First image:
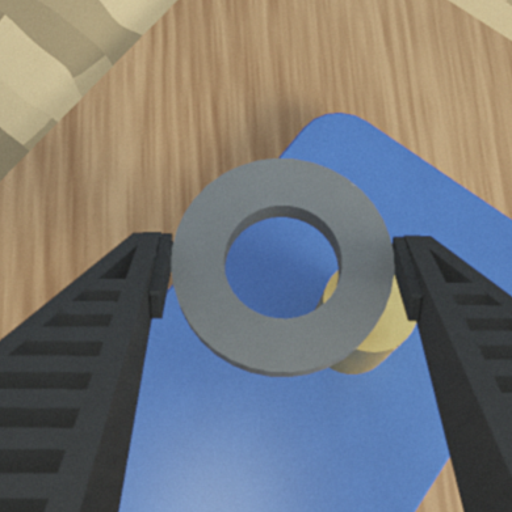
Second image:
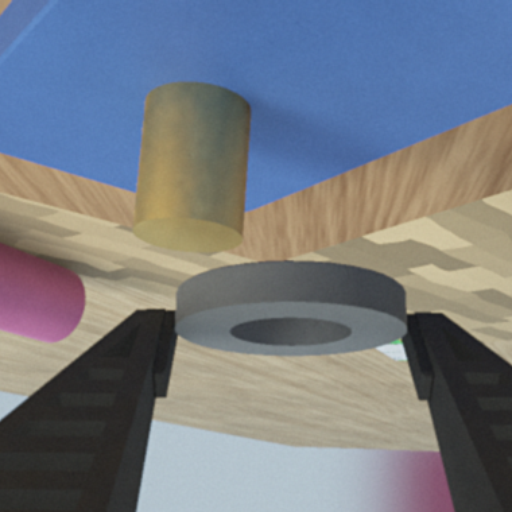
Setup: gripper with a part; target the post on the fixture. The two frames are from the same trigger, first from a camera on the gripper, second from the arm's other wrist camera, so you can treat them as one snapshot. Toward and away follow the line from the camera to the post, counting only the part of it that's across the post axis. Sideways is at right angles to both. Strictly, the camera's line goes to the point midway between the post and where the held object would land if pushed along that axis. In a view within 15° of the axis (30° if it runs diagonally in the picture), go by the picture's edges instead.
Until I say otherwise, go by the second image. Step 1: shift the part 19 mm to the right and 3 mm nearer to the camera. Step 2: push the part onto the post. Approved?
No. That move goes the wrong way. Swing the part's tail end 3° to the left and 2° further from the camera, pivoting on its leading end. Move the part 19 mm to the left and 3 mm nearer to the camera. Then guide it straight on.
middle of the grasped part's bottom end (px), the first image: (281, 270)
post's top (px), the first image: (371, 304)
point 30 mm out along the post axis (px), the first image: (406, 256)
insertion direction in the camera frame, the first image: [-0.08, 0.33, 0.94]
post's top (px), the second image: (188, 236)
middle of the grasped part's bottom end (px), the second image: (290, 296)
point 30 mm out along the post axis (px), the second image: (174, 407)
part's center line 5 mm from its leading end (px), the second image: (290, 323)
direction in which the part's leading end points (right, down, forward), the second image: [0.01, -0.97, 0.24]
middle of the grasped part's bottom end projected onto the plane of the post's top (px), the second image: (293, 249)
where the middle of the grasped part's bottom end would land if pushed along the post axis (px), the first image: (277, 283)

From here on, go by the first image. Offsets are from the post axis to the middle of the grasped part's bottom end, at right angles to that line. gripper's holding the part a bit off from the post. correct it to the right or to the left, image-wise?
to the right

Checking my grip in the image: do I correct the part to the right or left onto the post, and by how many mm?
Right, 18 mm
